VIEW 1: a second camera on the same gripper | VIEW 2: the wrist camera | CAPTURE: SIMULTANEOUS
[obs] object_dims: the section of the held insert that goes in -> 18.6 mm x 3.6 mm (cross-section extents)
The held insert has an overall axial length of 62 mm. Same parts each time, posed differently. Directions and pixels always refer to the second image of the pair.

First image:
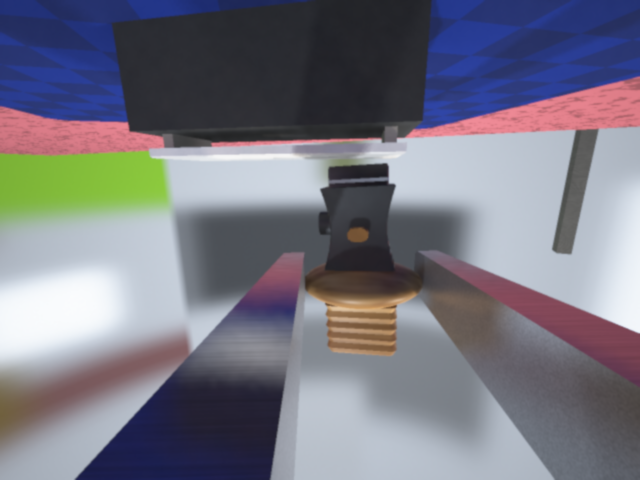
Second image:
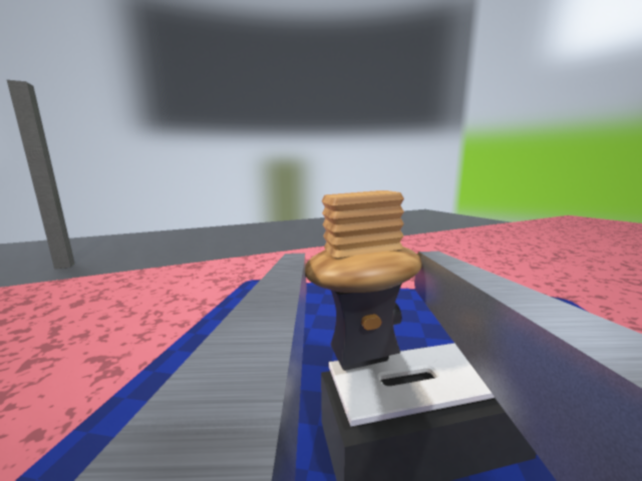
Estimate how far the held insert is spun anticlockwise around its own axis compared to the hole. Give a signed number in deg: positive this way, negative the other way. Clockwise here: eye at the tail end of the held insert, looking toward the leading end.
2
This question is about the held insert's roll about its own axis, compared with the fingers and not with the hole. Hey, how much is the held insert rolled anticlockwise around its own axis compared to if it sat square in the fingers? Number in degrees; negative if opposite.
13
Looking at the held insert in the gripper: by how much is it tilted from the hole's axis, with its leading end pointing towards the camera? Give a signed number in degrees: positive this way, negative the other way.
-1
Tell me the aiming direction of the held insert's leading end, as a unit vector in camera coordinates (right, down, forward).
[0.06, 0.96, 0.26]

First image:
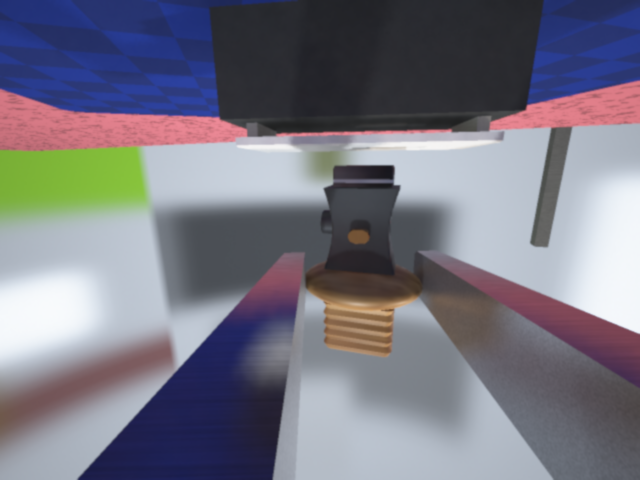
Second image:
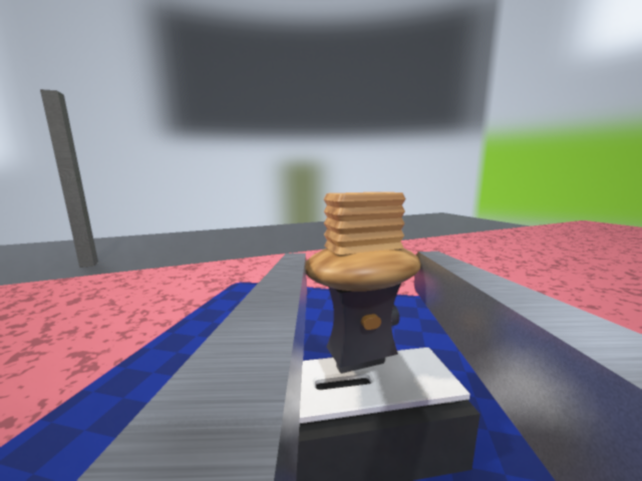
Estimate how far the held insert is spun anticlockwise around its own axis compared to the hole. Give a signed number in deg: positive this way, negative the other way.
9
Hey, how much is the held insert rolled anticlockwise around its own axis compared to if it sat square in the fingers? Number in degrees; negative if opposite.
17
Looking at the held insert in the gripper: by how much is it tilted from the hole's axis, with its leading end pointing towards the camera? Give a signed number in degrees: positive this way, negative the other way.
1
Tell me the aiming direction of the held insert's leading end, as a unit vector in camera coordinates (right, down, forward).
[0.02, 0.98, 0.21]

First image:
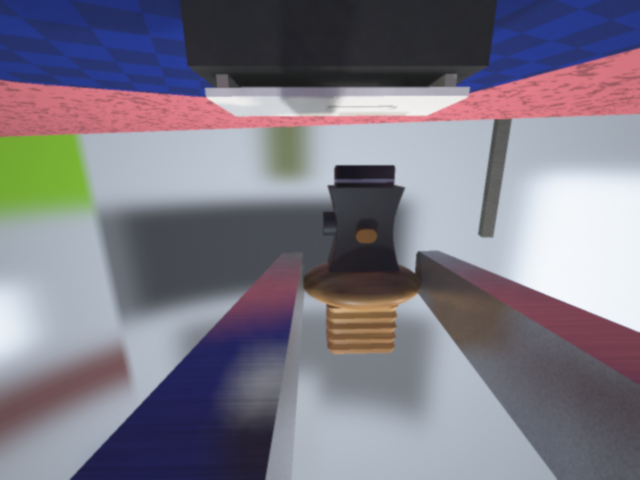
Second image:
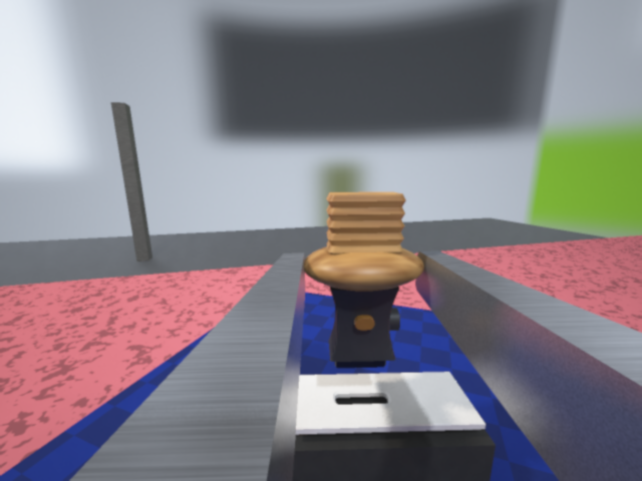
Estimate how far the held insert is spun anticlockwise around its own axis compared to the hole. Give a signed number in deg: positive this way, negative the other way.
0
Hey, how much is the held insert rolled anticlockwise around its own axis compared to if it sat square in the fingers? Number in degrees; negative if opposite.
0
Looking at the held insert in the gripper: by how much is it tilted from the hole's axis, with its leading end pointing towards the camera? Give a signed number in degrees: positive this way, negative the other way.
0
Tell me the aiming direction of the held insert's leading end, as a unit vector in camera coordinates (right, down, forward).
[0.01, 0.97, 0.23]

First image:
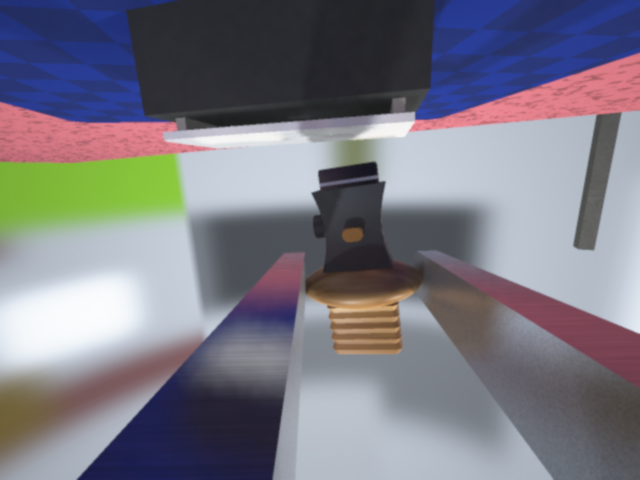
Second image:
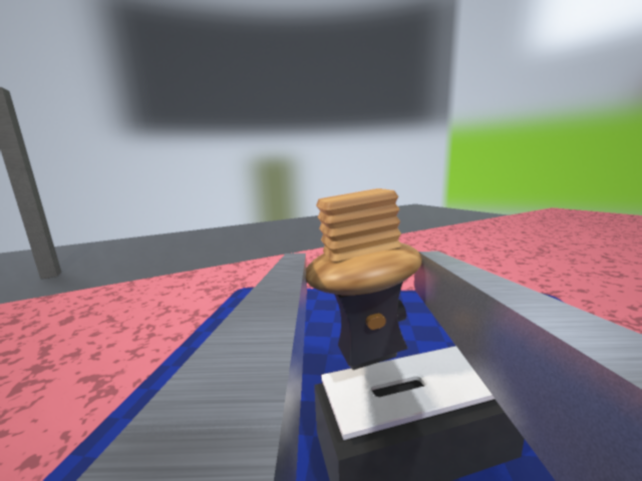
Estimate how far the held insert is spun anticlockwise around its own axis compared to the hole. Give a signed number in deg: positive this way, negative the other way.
0
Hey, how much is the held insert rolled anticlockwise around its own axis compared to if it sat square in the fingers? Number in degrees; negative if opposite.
13
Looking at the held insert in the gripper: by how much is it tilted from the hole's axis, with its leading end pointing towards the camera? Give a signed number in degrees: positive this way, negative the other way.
-3
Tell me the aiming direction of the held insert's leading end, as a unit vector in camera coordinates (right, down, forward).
[0.14, 0.95, 0.28]

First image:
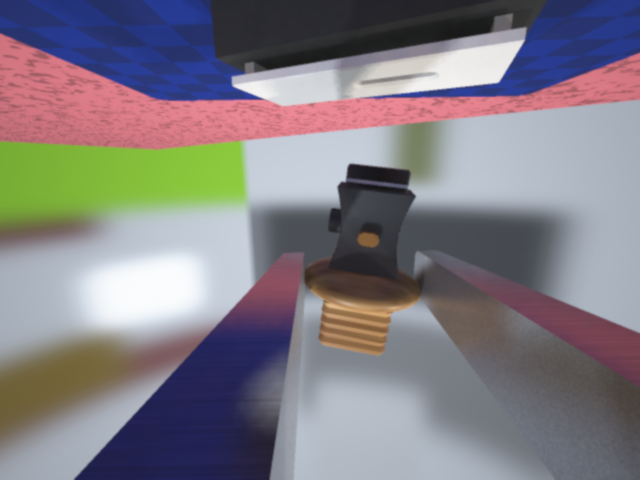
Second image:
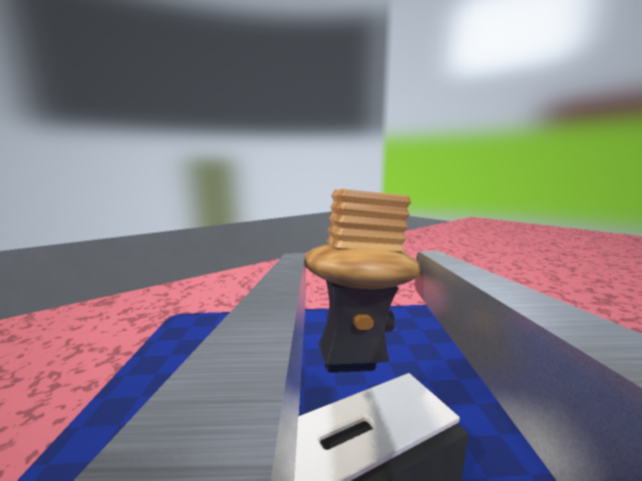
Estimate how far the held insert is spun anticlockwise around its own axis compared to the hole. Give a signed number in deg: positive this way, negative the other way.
-14
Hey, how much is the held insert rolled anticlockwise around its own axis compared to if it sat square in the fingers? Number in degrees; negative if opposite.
11
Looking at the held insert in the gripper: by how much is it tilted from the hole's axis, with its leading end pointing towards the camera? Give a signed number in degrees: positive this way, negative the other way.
7
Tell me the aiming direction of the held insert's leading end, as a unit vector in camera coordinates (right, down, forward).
[-0.09, 0.99, 0.14]
